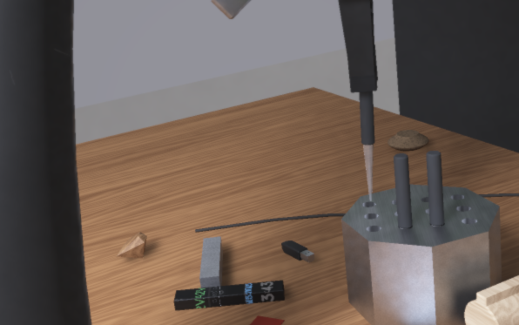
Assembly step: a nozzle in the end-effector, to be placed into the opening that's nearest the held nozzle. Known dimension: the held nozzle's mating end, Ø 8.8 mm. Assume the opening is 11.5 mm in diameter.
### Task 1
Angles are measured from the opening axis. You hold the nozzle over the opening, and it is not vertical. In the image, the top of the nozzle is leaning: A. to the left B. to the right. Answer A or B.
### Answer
B

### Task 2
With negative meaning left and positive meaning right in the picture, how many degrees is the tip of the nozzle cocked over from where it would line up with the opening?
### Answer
-2°

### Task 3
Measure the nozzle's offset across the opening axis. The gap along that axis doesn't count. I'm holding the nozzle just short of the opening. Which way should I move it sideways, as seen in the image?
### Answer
Left.

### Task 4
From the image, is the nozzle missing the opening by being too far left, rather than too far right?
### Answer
No
